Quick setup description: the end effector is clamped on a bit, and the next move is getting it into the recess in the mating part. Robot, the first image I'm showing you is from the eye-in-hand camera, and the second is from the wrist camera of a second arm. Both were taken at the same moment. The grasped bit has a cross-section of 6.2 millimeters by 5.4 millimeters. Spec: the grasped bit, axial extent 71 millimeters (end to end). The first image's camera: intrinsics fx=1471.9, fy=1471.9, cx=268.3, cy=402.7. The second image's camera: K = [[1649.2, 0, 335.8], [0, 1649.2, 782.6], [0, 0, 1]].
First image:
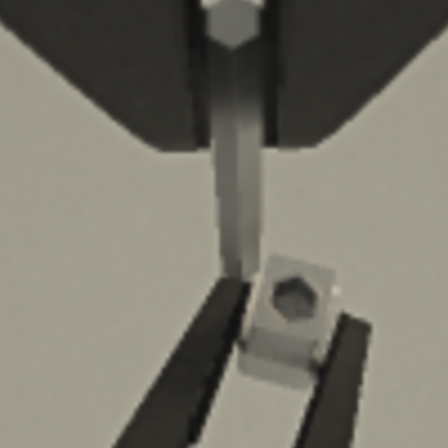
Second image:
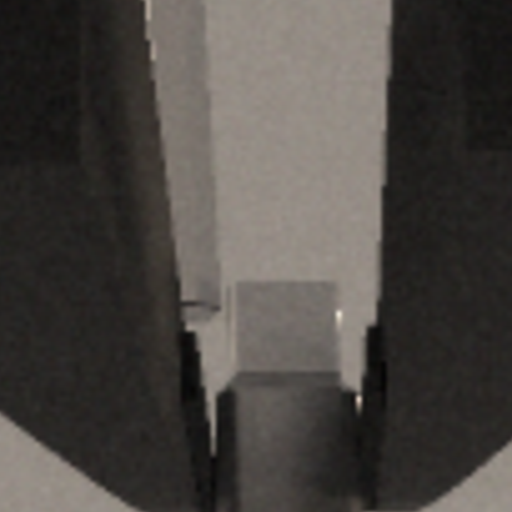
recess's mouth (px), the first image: (293, 297)
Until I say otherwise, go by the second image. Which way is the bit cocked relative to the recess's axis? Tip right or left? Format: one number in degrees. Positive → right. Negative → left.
2
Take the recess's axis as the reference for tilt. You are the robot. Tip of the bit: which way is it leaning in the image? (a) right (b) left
a
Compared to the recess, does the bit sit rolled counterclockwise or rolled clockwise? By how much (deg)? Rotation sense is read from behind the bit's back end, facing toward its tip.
counterclockwise, 17 degrees
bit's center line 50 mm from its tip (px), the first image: (235, 114)
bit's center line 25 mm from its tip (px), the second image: (175, 55)
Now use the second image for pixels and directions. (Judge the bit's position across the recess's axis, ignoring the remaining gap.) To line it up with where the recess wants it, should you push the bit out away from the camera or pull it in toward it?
Pull in
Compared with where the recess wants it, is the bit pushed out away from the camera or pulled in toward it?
Pushed out
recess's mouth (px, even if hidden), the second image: (281, 305)
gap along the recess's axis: 0.2 mm
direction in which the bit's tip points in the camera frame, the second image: [0.06, 1.00, -0.07]
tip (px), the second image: (189, 315)
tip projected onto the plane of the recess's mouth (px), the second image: (190, 317)
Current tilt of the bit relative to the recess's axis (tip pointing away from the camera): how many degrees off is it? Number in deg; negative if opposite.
2
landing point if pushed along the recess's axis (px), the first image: (240, 262)
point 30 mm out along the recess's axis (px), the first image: (309, 220)
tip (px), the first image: (240, 261)
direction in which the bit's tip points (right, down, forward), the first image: [-0.01, 0.22, 0.98]
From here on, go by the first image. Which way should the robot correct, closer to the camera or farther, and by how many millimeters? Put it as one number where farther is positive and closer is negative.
-4.0 mm
